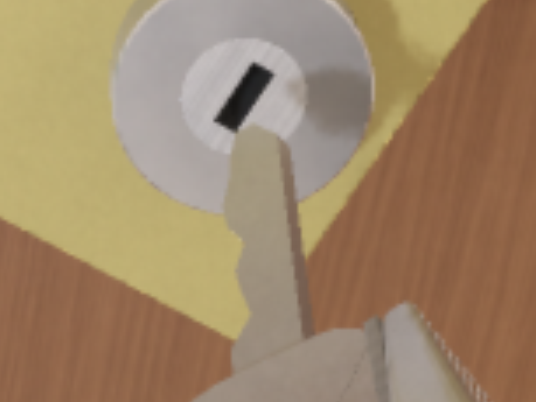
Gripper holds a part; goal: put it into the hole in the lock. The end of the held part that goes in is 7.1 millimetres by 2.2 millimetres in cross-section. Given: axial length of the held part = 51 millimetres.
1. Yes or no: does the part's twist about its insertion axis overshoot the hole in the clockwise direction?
Yes
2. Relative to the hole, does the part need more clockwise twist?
No.
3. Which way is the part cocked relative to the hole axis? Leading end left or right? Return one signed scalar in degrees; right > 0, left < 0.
5
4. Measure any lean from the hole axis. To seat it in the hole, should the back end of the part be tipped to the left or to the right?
right
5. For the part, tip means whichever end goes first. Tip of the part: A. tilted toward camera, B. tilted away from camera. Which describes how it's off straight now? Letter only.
A
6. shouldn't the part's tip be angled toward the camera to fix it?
no
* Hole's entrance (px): [244, 97]
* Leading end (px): [250, 134]
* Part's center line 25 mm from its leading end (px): [273, 348]
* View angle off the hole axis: 24°
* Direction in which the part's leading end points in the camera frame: [-0.07, -0.57, 0.82]
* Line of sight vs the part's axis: 46°
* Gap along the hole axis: 9 mm
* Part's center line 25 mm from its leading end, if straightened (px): [278, 262]
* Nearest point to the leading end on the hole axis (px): [252, 135]
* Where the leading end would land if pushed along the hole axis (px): [242, 96]
